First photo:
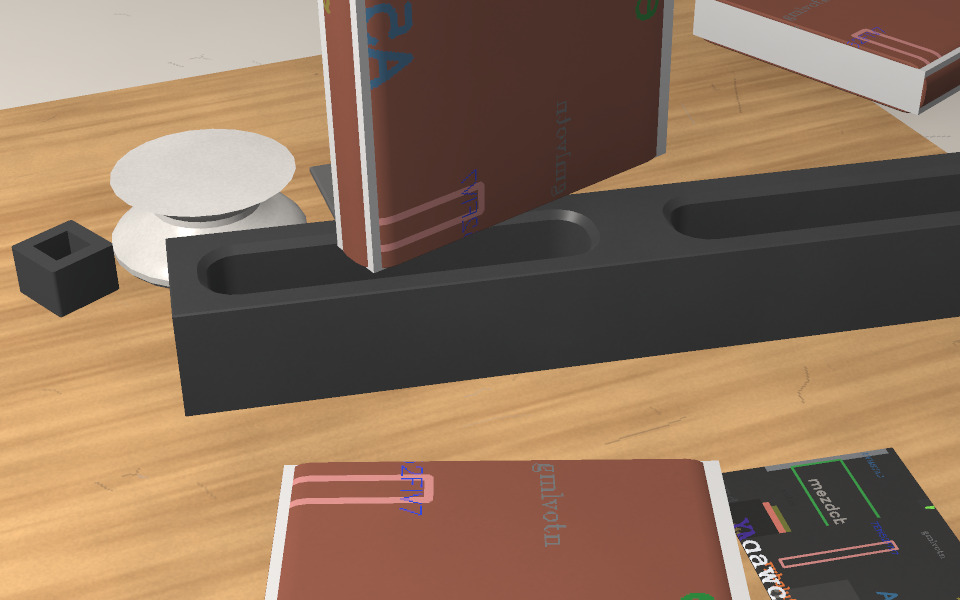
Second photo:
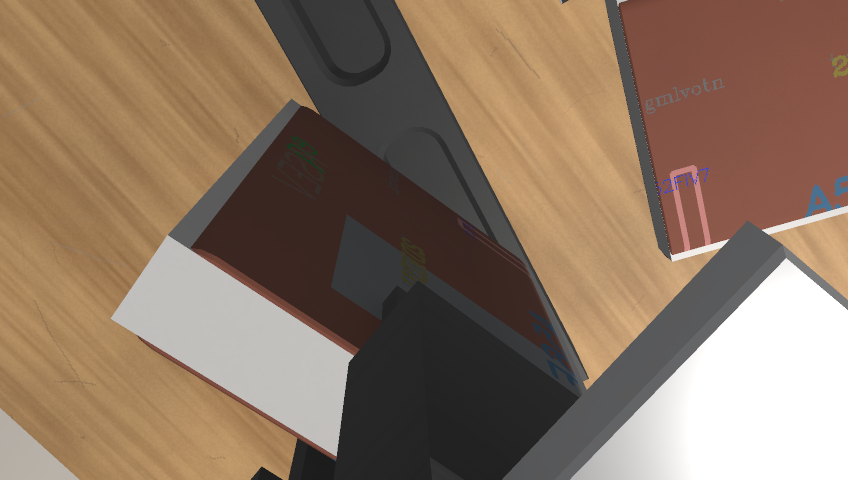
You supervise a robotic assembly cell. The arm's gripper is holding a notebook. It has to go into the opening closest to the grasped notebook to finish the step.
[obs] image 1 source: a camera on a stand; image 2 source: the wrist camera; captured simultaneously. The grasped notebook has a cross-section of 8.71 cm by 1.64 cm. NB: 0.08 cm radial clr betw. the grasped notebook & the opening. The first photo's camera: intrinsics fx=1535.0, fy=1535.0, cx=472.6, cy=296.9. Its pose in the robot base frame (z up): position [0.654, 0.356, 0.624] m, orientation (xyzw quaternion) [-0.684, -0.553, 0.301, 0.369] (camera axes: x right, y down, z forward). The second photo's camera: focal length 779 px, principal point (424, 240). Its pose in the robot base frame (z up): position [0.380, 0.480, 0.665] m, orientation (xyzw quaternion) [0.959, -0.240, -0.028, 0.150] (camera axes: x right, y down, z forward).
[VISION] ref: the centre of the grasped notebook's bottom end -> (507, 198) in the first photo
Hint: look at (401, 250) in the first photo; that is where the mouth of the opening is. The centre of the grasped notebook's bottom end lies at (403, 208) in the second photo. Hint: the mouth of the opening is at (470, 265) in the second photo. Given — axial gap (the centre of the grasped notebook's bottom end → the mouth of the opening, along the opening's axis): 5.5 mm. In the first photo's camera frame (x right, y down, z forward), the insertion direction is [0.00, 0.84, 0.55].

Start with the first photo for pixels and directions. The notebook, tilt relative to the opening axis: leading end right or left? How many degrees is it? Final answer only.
1.0 degrees right
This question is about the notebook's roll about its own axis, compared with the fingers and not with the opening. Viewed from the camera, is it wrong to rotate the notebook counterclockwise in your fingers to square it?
Yes
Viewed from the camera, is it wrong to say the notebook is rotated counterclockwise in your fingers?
No
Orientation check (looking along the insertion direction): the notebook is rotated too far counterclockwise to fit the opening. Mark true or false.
True
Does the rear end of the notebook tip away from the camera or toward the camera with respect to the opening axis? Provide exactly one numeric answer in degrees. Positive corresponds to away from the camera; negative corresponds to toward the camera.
-0.5
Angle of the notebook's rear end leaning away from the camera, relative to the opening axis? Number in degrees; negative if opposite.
-0.5
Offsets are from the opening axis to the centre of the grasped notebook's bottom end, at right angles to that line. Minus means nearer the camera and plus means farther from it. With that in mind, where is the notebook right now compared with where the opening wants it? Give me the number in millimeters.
+13.7 mm
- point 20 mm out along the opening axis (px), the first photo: (398, 172)
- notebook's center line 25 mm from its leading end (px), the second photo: (403, 235)
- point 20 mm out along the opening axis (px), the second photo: (475, 289)
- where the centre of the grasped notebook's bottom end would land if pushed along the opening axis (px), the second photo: (403, 203)
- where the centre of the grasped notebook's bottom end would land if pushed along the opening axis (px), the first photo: (507, 218)
